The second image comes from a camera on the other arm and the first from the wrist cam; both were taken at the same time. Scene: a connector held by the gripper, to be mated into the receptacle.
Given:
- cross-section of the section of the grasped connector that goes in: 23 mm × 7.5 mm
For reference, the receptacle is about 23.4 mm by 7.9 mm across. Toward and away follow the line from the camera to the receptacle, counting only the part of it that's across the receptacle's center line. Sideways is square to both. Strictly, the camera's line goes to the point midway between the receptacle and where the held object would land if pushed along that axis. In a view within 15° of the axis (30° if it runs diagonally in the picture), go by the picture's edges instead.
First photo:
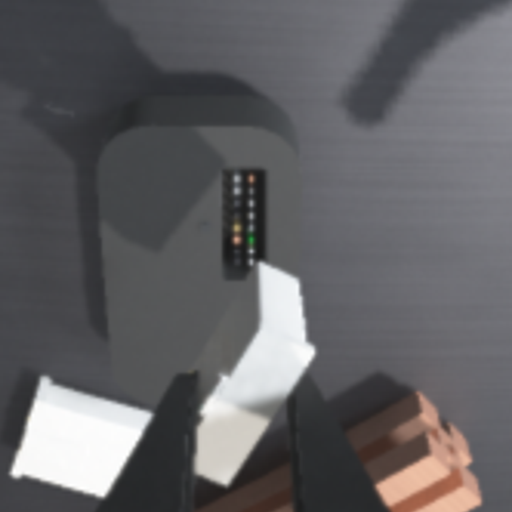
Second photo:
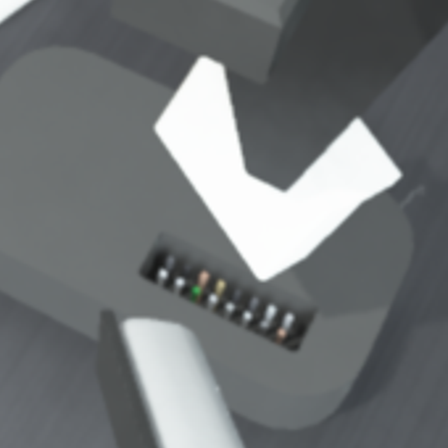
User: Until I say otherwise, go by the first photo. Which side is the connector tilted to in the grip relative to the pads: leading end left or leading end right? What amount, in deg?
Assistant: 0.1 degrees left

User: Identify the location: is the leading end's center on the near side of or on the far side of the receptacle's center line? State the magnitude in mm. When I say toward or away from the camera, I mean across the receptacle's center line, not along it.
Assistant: 3.7 mm to the far side

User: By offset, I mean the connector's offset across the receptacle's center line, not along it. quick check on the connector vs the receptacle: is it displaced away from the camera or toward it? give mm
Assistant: away from the camera, 3.7 mm

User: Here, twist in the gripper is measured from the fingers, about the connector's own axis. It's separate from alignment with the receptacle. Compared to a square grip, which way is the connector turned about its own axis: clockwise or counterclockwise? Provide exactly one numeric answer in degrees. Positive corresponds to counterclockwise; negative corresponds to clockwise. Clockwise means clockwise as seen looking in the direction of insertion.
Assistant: -28.2

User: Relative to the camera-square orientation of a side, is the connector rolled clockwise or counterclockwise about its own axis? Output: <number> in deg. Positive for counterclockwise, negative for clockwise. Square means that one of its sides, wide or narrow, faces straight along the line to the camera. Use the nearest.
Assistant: -28.3

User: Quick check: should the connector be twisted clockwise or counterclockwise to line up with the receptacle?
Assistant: counterclockwise

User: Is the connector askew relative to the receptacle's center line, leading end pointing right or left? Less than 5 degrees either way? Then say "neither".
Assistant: neither

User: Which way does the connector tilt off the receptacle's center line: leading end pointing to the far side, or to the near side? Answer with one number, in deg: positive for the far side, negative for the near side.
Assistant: +11.0

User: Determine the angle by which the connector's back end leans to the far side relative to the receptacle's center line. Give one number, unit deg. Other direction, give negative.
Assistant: -11.0
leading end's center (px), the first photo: [243, 328]
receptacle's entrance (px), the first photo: [244, 226]
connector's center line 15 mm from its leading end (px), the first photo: [243, 374]
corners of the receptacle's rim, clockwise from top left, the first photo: [220, 168], [267, 168], [266, 280], [222, 280]
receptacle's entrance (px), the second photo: [227, 290]
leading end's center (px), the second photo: [229, 189]
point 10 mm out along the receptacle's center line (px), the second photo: [238, 257]
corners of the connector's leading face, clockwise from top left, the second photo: [153, 126], [200, 101], [308, 254], [260, 281]
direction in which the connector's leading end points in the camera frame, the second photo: [-0.15, 0.45, 0.88]
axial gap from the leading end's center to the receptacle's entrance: 24.7 mm
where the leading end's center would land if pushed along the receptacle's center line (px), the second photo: [202, 277]
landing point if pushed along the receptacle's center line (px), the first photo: [243, 244]

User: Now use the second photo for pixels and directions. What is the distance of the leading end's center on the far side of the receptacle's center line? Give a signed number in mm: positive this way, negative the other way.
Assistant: +0.7

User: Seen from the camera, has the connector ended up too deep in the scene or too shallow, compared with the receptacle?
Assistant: Too deep
